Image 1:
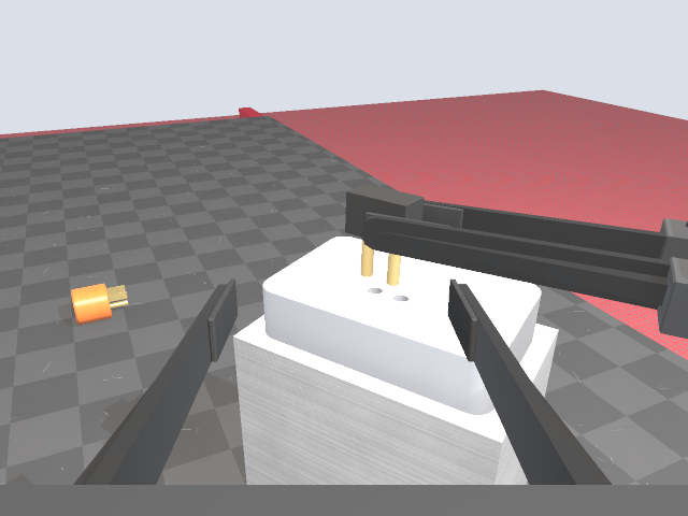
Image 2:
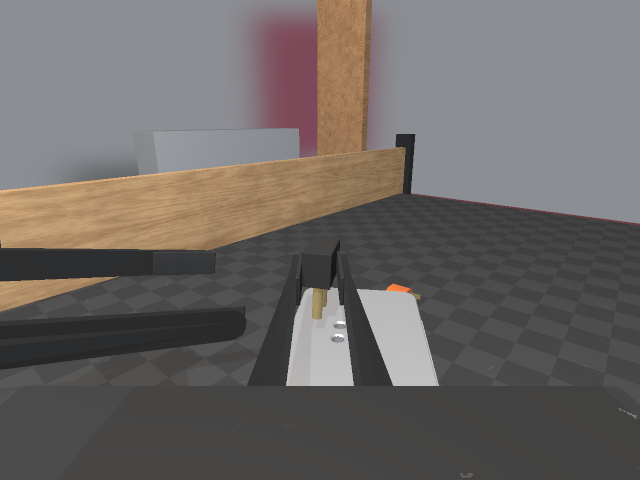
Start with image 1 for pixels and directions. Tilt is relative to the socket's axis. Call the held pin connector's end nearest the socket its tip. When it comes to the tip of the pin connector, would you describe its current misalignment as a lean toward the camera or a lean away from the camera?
Toward
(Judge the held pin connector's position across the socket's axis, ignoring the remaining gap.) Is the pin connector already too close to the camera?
Yes
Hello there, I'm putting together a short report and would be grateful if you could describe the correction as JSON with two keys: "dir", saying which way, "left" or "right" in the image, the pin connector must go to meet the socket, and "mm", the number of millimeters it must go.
{"dir": "right", "mm": 4}
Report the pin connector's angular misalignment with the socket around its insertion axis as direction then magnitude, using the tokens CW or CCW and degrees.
CW 4
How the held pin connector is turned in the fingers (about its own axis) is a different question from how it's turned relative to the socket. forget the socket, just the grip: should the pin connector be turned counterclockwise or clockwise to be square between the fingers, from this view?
counterclockwise
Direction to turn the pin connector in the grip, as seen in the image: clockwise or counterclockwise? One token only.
counterclockwise
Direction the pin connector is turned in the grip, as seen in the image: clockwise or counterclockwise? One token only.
clockwise
